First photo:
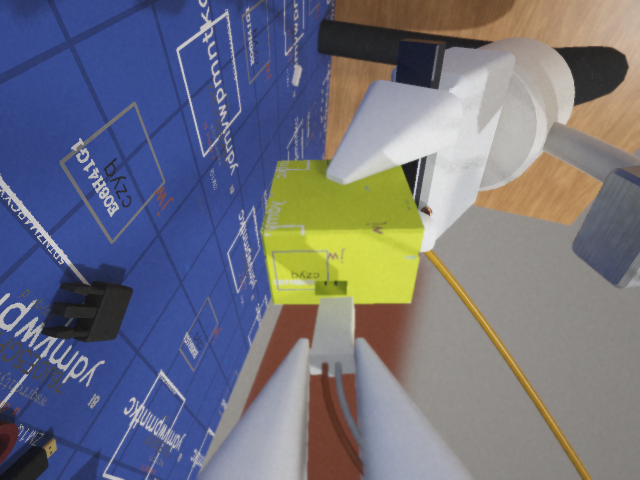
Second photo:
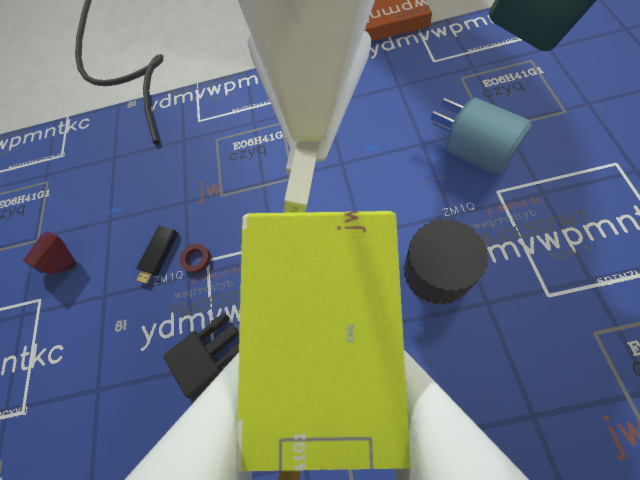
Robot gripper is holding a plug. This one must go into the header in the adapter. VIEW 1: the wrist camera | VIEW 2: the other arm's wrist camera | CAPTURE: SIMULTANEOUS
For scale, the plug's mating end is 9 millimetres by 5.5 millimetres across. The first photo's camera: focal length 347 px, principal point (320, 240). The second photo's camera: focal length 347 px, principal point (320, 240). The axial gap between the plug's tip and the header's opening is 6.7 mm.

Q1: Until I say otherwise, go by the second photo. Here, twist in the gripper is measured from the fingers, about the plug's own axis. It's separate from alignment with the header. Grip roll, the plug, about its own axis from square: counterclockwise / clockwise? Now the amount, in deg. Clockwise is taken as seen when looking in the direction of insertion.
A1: Counterclockwise, 7°

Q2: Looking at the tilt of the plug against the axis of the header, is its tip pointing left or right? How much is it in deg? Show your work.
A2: Tip at (294, 209)
10 mm back along its center line: (301, 174)
If it were straight, that would be at (294, 172)
The difference has a component of 7.5 px right
At about 3.88 px/mm, that's 7.5 / 3.88 = 1.9 mm
Its rear end leans asin(1.9 / 10) = 11° that way, so its tip points left
So: Left, 11°

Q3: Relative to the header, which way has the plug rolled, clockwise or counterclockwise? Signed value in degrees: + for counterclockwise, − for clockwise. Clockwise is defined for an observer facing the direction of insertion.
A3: +7

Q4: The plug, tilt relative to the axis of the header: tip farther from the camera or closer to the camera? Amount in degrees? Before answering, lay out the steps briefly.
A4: Tip at (294, 209)
10 mm back along its center line: (301, 174)
If it were straight, that would be at (294, 172)
The difference has a component of 1.1 px farther from the camera
At about 1.44 px/mm, that's 1.1 / 1.44 = 0.8 mm
Its rear end leans asin(0.8 / 10) = 5° that way, so its tip points closer to the camera
So: Closer, 5°

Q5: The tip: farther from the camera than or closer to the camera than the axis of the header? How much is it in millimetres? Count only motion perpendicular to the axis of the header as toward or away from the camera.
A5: Closer, 1.8 mm

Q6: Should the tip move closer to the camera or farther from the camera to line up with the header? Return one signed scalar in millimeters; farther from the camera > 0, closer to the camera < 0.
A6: +1.8

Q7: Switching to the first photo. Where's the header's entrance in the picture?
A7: (330, 288)

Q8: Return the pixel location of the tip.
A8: (337, 304)

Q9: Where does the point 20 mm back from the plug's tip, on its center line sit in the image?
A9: (332, 359)

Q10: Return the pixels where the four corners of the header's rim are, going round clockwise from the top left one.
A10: (314, 281), (347, 280), (347, 295), (314, 295)

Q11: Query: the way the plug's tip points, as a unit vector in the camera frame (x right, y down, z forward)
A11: [0.11, -0.46, 0.88]

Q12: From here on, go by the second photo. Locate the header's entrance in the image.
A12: (293, 237)

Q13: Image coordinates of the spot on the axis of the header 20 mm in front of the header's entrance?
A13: (293, 162)

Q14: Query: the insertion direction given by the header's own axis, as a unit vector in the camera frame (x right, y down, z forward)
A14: [0.02, 0.98, -0.18]

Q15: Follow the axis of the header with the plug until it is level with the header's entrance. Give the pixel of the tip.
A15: (294, 235)

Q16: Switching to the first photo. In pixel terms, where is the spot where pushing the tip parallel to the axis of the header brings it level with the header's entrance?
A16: (337, 287)

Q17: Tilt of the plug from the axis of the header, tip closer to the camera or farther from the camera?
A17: Farther

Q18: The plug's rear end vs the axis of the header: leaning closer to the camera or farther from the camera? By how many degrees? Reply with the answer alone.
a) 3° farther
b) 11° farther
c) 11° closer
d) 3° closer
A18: c
